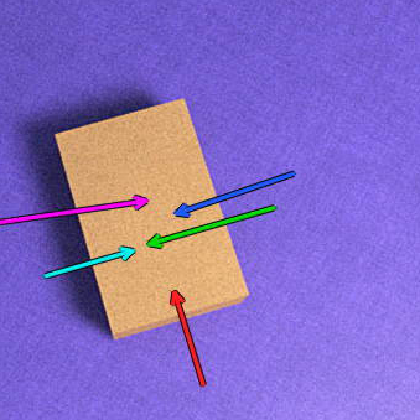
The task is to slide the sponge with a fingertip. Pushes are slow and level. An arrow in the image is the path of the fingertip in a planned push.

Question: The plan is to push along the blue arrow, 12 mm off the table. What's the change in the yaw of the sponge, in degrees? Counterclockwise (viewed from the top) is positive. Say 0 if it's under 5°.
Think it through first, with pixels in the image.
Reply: The push goes from (293, 173) to (177, 213).
In the image, it goes mostly left.
The center of mass is at (148, 219).
The push's line passes through the center of mass.
Pushing left, through the center of mass, slides it with almost no turn.
Answer: 0
